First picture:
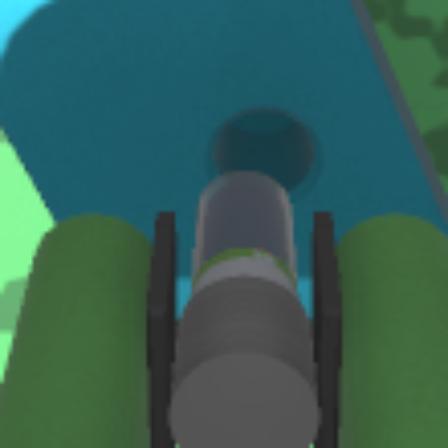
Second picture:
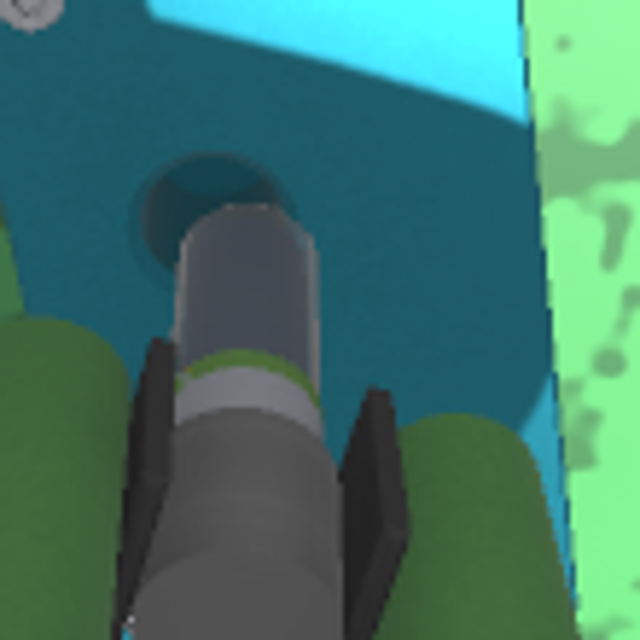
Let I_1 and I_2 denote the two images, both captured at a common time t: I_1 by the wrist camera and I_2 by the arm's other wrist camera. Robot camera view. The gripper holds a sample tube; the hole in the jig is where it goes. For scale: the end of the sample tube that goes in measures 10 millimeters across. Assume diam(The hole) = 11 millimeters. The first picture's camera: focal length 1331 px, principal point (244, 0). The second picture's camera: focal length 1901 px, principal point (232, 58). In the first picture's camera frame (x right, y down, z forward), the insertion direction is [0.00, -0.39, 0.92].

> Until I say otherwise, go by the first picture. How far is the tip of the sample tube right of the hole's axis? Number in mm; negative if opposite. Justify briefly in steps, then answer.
Leading end at (244, 209), hole at (264, 159)
Gap along the axis ≈ 6.9 mm
Pushed straight in, it lands at (244, 176)
Its miss has a component of 20.0 px left
Scale that way ≈ 9.04 px/mm
Offset = 20.0 / 9.04 = 2.2 mm
Answer: -2.2
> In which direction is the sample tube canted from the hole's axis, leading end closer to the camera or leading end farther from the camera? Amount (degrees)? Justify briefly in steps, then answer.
If it were straight, the sample tube would be seen about 32° from end-on
It's seen about 26° from end-on
Its back end leans 32 - 26 = 6° closer to the camera, so its leading end points farther from the camera
Answer: Farther, 6°
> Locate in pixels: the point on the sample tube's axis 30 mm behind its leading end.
(244, 368)
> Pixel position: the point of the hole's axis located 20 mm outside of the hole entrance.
(267, 263)
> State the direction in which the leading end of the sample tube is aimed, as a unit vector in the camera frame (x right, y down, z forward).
[0.00, -0.30, 0.95]
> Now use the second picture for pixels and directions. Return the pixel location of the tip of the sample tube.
(248, 254)
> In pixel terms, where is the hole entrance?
(212, 228)
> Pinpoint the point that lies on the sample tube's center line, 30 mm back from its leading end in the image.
(239, 543)
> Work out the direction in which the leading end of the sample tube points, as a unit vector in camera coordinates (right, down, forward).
[0.02, -0.47, 0.88]
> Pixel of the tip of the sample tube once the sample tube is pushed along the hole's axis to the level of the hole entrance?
(247, 210)
